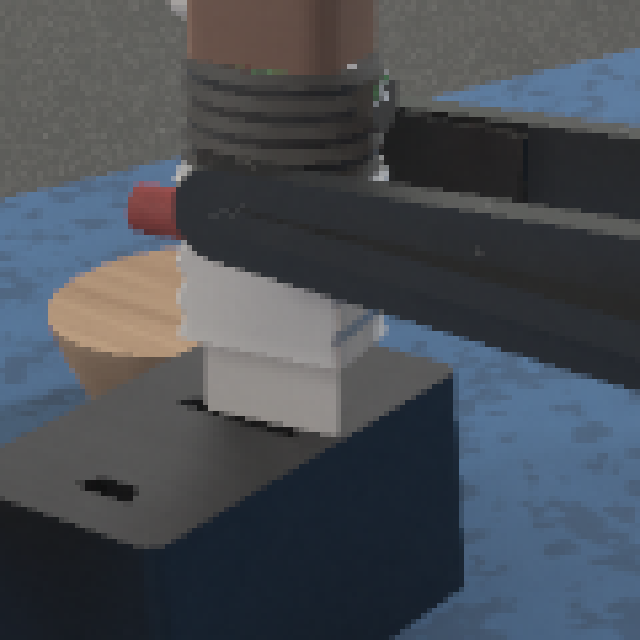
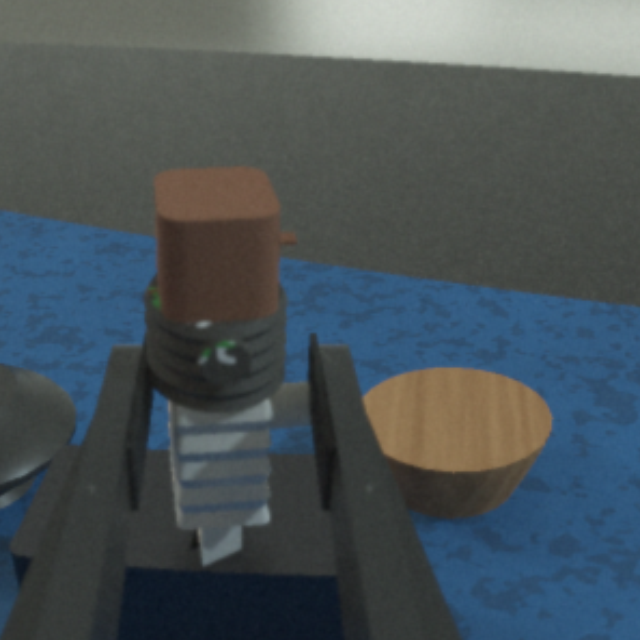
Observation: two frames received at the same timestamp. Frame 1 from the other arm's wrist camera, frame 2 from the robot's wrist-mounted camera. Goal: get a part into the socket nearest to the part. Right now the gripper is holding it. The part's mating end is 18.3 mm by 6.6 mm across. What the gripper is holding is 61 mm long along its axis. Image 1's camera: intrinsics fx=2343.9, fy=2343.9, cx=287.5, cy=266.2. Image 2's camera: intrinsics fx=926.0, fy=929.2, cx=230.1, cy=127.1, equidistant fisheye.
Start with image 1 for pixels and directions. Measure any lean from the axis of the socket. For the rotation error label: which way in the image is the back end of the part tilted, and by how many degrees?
Right, 4.1°
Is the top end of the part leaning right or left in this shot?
Right.
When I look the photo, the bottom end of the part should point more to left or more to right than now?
right
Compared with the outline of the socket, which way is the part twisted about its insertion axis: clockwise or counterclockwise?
It's twisted counterclockwise.
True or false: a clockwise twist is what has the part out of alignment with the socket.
False
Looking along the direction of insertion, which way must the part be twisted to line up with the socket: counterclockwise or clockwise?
clockwise
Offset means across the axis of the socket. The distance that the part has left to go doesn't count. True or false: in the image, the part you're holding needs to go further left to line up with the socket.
True
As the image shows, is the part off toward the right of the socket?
Yes
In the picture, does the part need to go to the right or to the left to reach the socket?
It needs to go to the left.
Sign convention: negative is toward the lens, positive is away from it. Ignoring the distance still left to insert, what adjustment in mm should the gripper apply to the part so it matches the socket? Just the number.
3.1
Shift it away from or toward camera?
Away
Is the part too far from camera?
No
